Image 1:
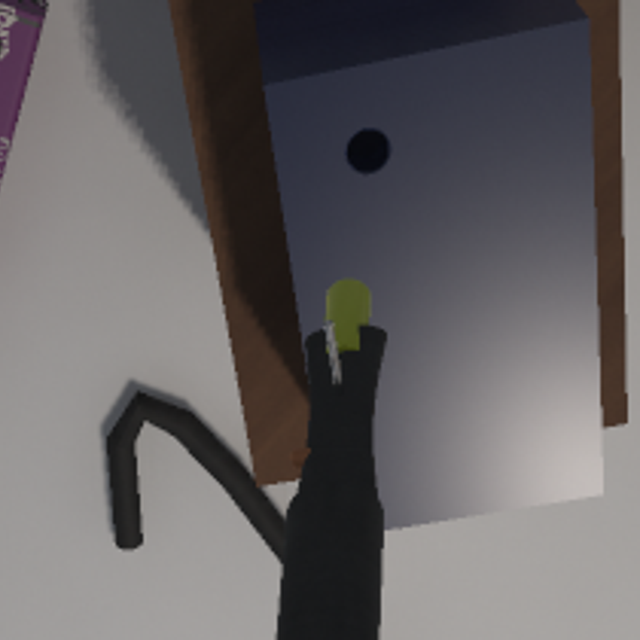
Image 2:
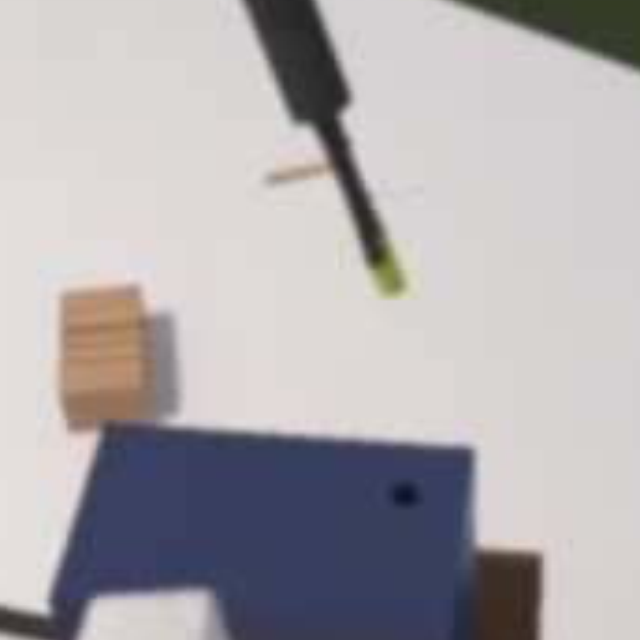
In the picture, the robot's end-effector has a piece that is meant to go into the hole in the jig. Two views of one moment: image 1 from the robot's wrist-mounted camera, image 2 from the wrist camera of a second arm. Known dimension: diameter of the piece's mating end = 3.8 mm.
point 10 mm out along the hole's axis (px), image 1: [376, 183]
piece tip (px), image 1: [348, 295]
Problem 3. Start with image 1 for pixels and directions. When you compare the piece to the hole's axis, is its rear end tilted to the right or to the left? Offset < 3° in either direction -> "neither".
left
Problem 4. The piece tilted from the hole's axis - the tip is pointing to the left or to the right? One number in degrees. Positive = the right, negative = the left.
11
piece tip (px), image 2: [392, 289]
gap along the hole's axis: 3.31 cm
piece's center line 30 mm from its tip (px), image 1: [332, 559]
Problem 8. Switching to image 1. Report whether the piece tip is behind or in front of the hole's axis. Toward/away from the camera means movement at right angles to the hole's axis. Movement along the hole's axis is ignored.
behind
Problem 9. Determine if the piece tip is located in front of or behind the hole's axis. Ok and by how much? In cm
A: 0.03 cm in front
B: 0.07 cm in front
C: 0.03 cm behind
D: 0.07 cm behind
D
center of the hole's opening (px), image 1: [368, 151]
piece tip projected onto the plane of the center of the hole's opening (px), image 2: [402, 467]
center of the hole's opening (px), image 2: [406, 494]
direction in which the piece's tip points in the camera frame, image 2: [0.32, 0.74, 0.59]
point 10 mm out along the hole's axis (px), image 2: [404, 444]
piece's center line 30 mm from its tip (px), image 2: [307, 72]
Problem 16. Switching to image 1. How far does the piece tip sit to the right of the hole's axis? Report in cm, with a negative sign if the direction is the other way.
-0.48
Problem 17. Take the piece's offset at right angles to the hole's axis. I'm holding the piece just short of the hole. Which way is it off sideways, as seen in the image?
Left.
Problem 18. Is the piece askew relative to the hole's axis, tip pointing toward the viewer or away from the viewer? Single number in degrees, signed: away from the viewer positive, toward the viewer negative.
-17
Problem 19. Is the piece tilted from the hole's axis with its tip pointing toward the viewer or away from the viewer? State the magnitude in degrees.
toward, 17°
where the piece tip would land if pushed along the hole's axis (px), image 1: [324, 171]
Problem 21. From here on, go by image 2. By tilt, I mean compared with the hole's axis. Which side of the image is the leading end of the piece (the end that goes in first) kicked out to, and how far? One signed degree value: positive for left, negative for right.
-16°
